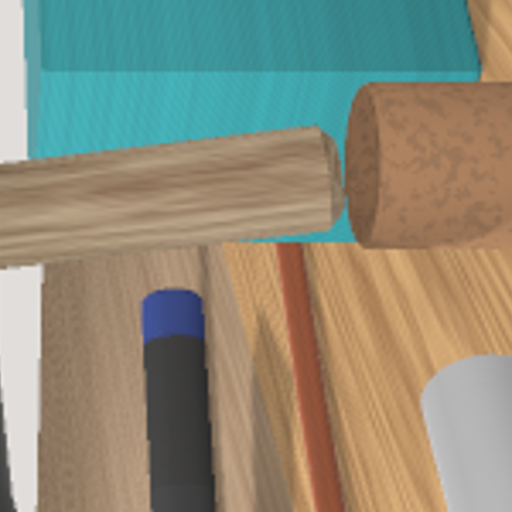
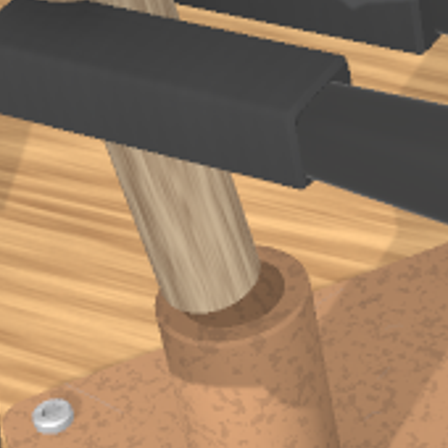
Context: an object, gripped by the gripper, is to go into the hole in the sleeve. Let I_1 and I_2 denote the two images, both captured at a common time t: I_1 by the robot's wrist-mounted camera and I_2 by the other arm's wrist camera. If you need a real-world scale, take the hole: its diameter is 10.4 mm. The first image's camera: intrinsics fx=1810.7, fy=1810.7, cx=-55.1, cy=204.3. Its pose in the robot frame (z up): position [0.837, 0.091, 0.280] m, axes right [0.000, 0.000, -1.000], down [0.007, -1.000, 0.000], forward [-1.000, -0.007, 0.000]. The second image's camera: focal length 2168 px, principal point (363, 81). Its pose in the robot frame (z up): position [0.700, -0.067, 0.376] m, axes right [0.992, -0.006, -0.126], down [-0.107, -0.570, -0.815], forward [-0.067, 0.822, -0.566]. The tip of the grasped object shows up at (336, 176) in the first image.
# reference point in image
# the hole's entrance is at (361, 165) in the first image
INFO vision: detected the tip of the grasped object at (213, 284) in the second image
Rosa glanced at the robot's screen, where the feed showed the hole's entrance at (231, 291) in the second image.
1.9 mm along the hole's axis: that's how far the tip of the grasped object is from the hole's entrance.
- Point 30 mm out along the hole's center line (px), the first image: (33, 165)
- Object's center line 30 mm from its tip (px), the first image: (14, 214)
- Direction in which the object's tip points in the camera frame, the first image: [0.99, -0.12, -0.07]
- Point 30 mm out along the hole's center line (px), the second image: (177, 36)
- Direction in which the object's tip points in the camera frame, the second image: [0.19, 0.73, 0.65]
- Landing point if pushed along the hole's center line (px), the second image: (216, 299)
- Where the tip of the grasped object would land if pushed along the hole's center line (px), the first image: (358, 176)
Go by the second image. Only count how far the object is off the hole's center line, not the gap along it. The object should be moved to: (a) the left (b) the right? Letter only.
b
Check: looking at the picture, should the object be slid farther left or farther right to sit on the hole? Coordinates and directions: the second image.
Farther right
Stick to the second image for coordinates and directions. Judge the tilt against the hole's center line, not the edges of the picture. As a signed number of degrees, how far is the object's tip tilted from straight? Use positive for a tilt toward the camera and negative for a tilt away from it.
-6°
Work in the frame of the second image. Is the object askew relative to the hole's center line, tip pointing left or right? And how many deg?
Right, 5°
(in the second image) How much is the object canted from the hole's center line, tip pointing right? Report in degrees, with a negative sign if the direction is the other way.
5
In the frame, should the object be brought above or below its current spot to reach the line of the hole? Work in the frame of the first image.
Above
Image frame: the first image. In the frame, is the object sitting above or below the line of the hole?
Below
